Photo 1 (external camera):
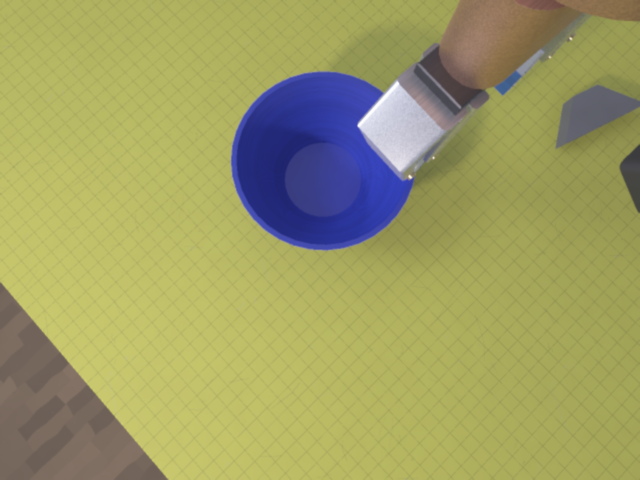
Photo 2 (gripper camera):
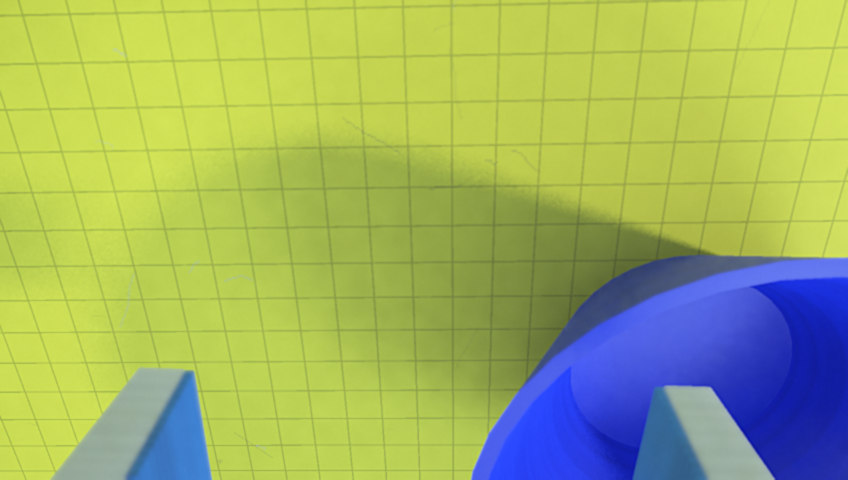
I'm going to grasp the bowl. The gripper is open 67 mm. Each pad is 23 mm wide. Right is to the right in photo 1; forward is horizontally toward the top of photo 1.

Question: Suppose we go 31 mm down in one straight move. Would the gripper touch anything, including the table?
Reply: Yes
